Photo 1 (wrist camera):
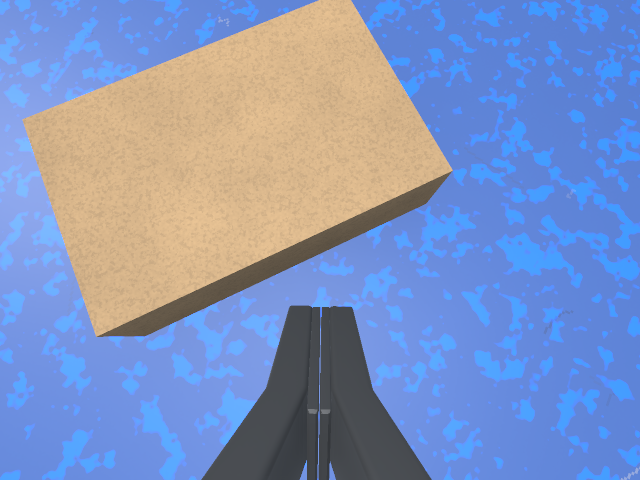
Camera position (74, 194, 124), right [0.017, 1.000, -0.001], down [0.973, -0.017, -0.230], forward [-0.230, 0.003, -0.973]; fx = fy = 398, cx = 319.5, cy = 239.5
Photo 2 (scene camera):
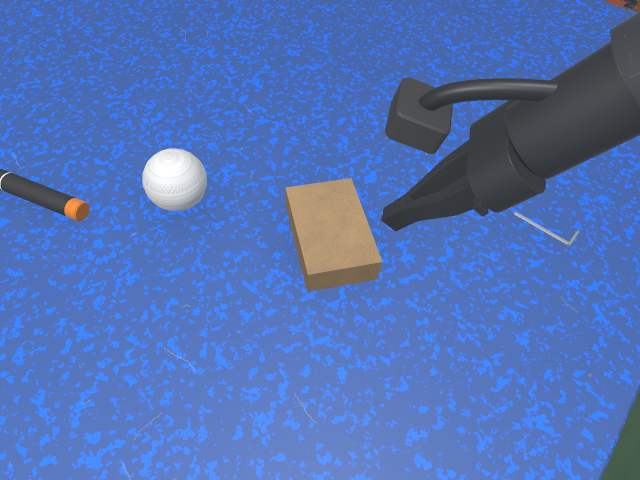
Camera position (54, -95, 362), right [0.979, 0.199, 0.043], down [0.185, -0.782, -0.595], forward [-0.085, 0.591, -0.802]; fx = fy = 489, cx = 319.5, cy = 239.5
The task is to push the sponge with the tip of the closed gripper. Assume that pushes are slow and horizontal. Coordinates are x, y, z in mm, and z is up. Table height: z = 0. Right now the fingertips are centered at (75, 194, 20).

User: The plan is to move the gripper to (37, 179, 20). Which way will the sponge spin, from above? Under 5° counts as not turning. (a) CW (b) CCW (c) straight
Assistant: c
